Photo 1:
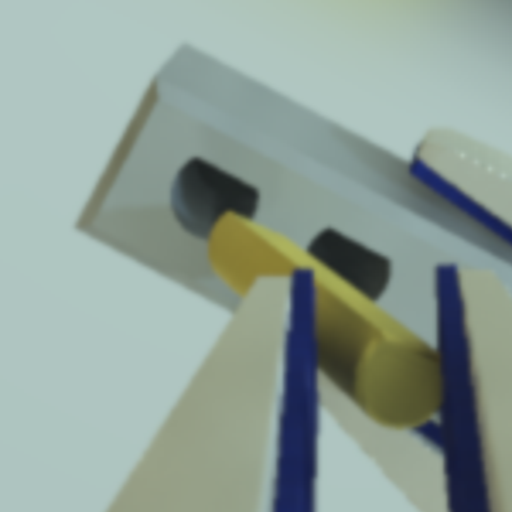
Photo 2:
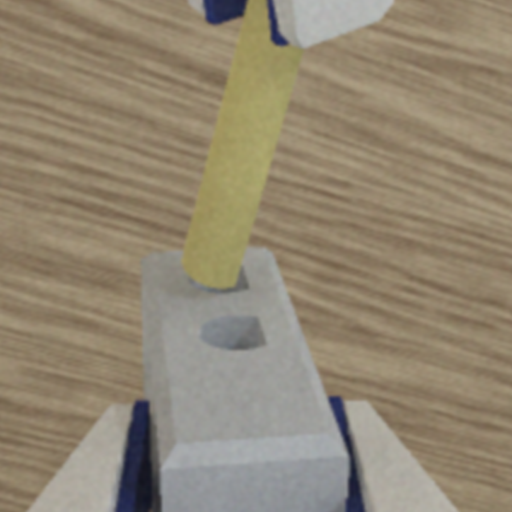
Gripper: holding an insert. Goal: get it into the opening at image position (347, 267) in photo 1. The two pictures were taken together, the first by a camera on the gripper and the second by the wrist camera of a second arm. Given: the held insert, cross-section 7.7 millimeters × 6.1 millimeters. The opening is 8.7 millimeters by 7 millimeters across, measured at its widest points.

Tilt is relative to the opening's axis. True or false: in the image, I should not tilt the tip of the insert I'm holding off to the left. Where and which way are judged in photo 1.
True
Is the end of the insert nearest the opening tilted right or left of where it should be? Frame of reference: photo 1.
left
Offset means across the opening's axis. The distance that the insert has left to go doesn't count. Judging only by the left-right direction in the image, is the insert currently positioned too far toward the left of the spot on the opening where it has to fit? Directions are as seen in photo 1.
Yes
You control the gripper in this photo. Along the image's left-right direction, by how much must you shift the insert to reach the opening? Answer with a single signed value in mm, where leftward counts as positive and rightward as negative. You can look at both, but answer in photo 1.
-10.1 mm
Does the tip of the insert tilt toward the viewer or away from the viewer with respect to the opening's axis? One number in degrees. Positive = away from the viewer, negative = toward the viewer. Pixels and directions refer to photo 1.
6
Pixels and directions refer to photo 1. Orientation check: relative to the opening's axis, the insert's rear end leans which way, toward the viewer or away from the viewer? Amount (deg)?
6° toward
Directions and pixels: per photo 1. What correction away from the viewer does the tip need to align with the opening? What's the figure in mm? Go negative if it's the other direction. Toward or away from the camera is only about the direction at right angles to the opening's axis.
0.8
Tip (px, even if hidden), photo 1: [245, 244]
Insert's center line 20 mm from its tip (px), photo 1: [311, 298]
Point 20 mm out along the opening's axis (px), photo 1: [338, 332]
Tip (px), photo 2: [213, 268]
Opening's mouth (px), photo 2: [238, 332]
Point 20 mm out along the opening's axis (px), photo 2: [237, 156]
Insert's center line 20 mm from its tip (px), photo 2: [252, 128]
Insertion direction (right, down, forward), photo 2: [0.00, 0.97, 0.23]
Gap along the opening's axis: 3.4 mm
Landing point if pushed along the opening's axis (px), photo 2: [213, 295]
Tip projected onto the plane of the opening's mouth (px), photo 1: [249, 235]
